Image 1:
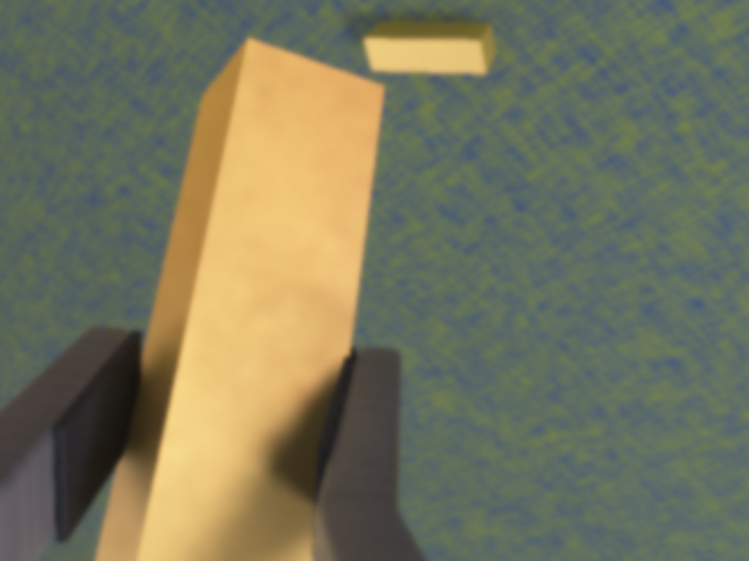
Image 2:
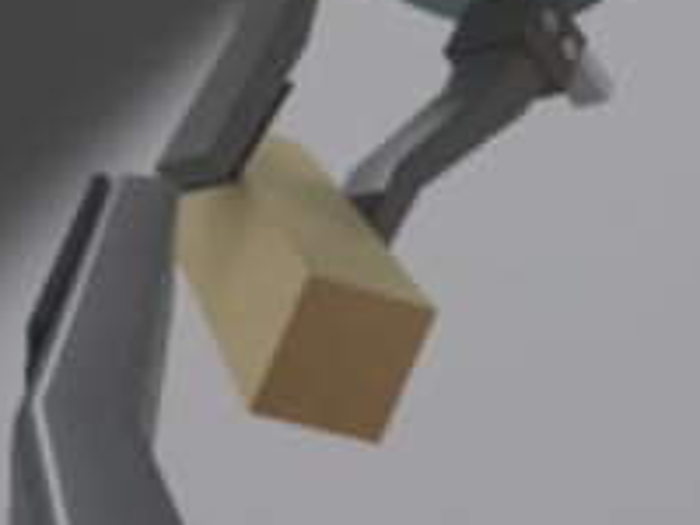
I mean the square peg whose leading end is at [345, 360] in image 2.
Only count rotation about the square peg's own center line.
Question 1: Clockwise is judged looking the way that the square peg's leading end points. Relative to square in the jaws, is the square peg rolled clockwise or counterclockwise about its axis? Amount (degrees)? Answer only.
29 deg clockwise
